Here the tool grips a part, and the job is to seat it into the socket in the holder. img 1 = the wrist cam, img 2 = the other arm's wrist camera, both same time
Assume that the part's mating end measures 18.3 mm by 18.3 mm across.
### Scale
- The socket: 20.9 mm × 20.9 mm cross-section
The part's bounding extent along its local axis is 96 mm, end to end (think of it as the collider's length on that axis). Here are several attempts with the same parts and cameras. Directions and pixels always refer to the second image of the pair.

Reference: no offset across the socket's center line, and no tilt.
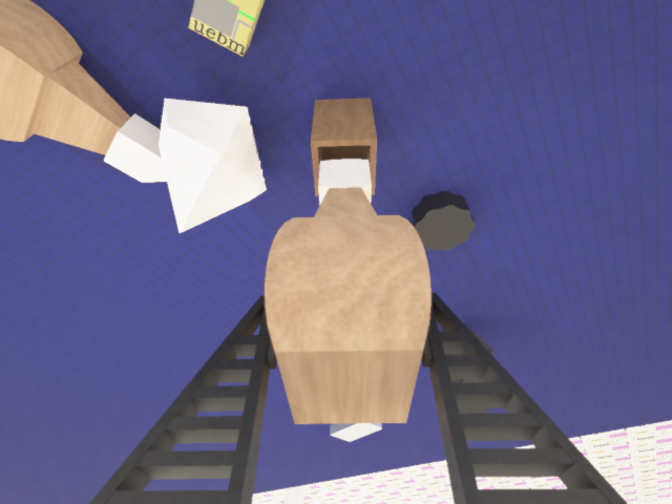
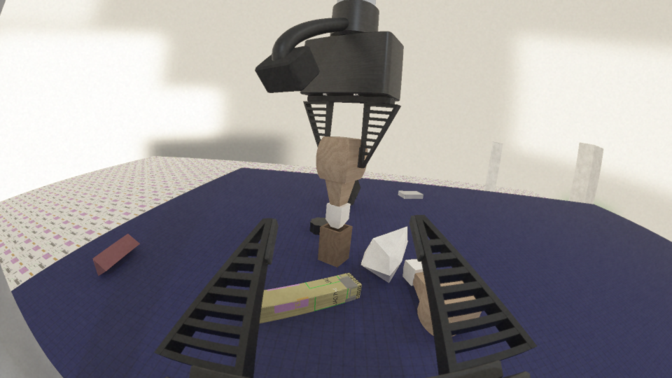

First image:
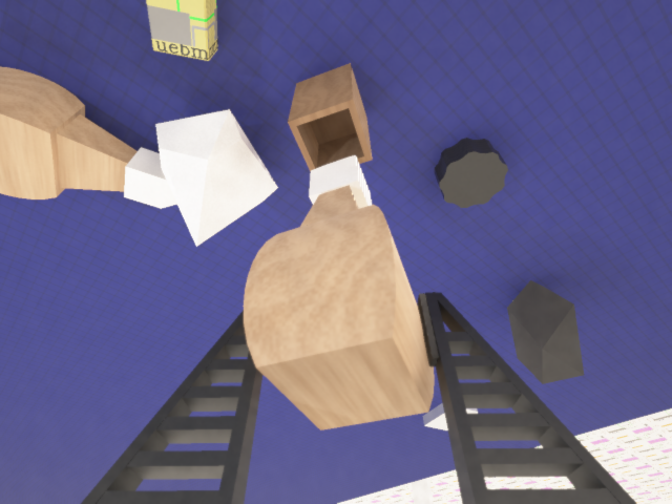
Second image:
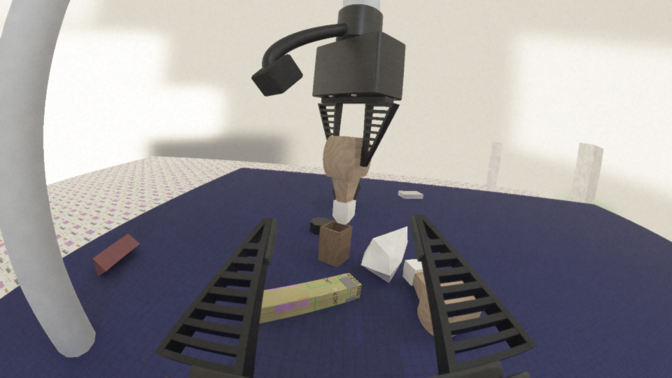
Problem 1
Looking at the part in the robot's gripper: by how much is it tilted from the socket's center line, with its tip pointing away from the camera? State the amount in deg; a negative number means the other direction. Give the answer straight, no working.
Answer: 0

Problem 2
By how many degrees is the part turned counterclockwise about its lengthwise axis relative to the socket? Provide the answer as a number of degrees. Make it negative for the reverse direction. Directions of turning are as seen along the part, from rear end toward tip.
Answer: 1

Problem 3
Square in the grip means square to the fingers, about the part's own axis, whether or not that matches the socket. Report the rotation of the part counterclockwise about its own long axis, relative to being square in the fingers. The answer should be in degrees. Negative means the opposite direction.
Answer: 19

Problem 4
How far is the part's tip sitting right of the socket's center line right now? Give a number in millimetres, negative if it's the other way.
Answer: 6.8
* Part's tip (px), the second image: [343, 222]
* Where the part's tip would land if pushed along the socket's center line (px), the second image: [343, 223]
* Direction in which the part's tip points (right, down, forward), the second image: [-0.07, 0.97, 0.24]
